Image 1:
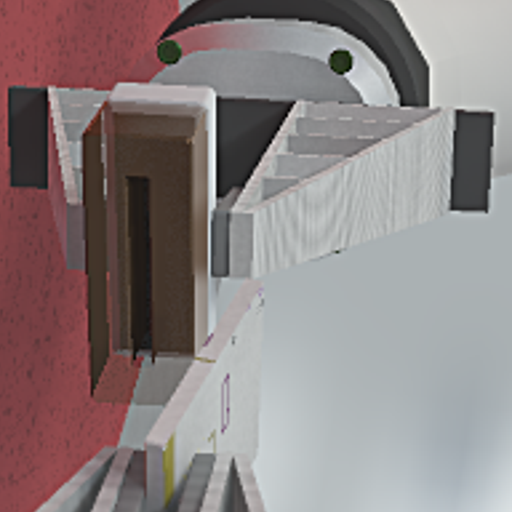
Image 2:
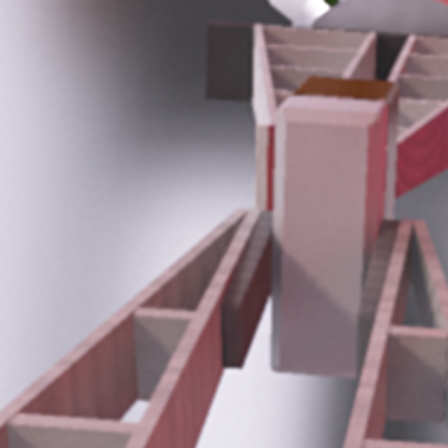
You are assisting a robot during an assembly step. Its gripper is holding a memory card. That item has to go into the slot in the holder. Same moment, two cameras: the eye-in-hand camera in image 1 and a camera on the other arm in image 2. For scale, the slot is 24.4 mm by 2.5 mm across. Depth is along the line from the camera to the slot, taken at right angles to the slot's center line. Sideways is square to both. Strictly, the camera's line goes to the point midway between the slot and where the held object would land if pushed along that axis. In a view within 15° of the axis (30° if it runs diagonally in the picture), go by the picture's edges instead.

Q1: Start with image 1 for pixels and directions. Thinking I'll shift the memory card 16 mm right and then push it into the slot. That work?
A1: No. That move goes the wrong way. Tilt the memory card's tail end 8.3° right and 12.8° towards the camera, pivoting on its leading end. Twist it 3.2° counterclockwise, as seen from its tail end. Move the memory card 16 mm left. Then slide it straight in.
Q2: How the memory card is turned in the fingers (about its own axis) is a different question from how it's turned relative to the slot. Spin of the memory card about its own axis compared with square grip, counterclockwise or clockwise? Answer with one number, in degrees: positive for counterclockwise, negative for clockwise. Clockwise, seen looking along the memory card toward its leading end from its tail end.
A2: -2.2
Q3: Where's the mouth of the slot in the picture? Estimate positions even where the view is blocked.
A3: [139, 275]
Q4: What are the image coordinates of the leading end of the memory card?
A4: [252, 367]
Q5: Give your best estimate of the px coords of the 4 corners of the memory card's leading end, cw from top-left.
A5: [246, 277], [264, 280], [258, 452], [241, 449]
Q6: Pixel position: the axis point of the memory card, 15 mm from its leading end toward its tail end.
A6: [210, 442]
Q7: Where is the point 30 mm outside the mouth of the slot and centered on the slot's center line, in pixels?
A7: [93, 378]
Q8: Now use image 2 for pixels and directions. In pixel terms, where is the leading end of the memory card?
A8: [260, 203]
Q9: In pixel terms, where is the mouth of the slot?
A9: [348, 199]
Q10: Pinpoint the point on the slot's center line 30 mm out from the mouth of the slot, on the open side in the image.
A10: [373, 152]
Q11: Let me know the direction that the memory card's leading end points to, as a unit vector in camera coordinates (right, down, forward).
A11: [-0.23, 0.06, -0.97]
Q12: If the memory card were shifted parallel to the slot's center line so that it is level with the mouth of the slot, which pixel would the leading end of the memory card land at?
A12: [242, 228]
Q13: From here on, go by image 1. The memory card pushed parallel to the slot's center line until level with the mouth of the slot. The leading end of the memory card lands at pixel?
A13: [263, 322]
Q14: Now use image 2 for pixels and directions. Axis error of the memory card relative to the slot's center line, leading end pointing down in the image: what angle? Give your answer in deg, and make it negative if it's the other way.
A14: -10.2
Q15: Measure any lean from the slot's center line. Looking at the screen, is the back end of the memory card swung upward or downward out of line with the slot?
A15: downward
